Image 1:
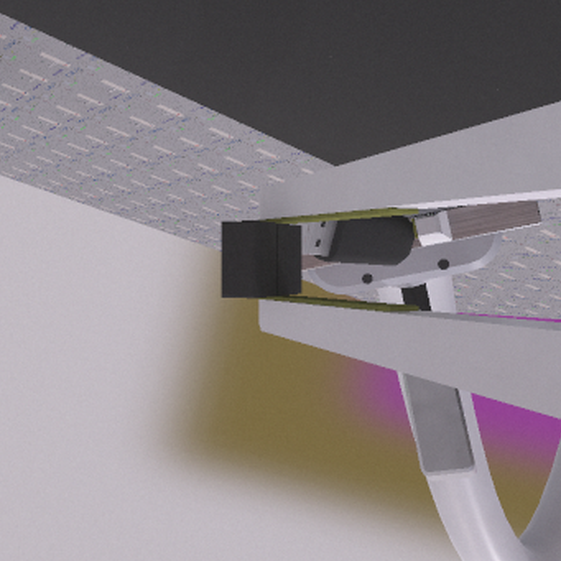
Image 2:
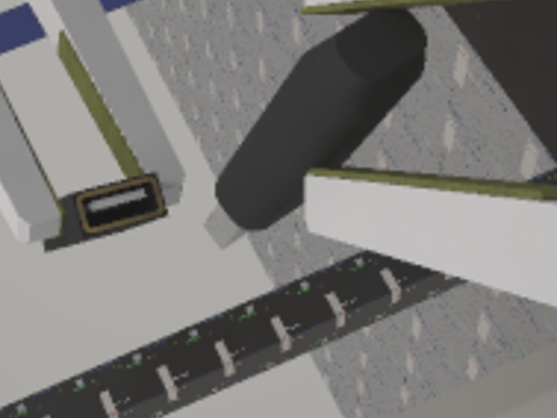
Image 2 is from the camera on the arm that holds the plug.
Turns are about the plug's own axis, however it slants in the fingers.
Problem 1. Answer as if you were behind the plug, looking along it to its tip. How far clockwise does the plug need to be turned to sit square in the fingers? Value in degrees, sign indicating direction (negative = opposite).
31
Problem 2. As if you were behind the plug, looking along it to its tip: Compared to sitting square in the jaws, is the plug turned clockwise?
no
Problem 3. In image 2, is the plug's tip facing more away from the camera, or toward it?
away
